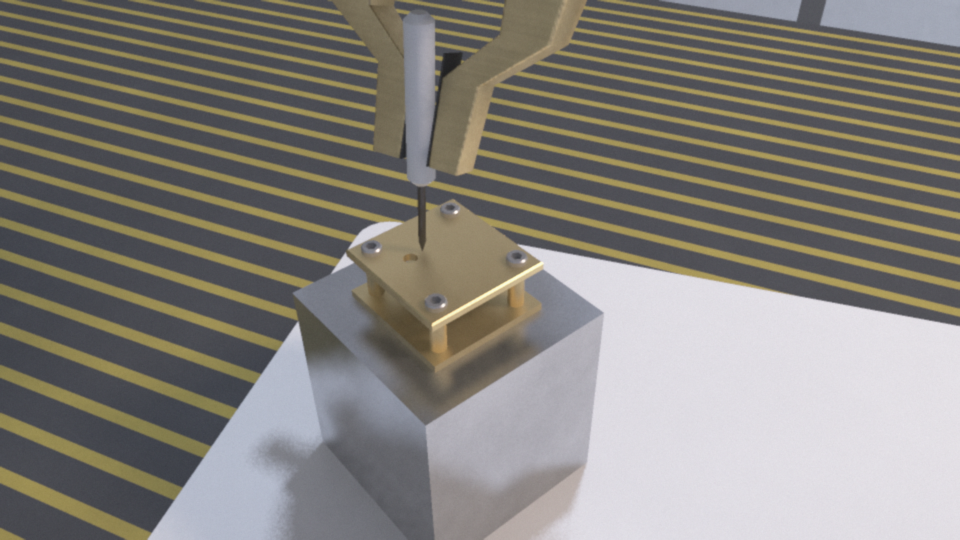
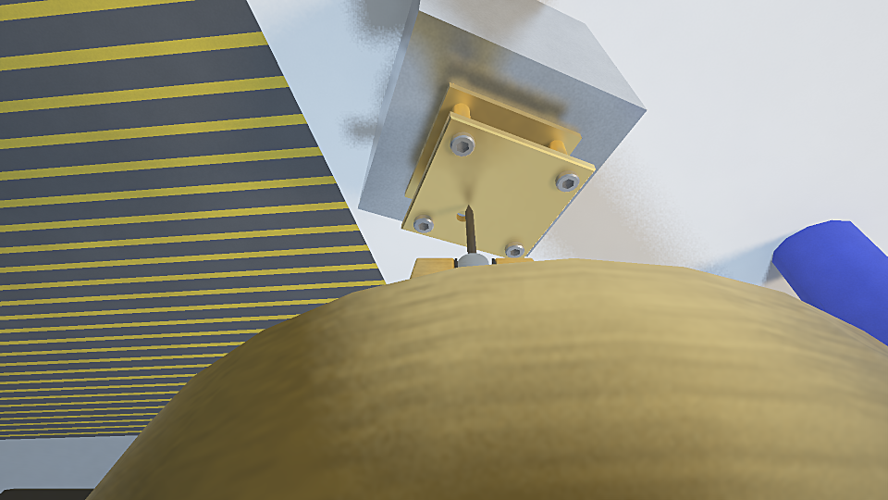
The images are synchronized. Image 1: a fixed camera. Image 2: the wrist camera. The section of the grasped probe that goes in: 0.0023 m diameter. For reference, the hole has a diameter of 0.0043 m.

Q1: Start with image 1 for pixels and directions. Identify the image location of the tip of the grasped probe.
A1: (422, 250)

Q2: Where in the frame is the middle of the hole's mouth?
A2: (410, 258)

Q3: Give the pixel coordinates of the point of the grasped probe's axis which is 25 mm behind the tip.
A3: (421, 175)

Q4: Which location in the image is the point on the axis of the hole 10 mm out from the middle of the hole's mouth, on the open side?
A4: (408, 230)

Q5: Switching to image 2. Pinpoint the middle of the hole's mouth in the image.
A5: (463, 216)

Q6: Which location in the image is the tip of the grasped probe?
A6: (468, 205)

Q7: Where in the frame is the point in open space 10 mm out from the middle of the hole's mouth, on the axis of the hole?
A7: (464, 240)

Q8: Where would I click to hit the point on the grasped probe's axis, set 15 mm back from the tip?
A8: (471, 239)

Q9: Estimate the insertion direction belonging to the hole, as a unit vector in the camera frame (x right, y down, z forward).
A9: [0.00, -0.73, 0.68]

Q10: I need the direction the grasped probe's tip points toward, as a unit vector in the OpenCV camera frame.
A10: [0.01, -0.67, 0.74]

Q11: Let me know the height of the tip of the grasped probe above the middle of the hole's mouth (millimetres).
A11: 0

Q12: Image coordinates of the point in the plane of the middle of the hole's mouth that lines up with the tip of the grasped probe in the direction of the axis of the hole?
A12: (468, 204)

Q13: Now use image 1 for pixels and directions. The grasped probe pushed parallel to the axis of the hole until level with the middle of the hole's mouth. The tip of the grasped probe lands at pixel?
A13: (422, 251)

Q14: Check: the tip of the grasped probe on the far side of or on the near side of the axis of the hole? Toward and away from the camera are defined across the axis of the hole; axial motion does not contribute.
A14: far side

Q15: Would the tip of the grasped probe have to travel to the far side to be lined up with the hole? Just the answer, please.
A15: no

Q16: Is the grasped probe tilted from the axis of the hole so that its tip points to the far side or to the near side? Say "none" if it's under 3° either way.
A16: near side

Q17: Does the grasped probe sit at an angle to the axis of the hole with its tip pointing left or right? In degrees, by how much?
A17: 3° left

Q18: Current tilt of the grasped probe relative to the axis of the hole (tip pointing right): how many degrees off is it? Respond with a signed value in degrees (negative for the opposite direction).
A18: -3

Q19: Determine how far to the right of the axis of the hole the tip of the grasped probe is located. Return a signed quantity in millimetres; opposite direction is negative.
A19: 4

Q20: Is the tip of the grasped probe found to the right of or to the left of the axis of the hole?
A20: right
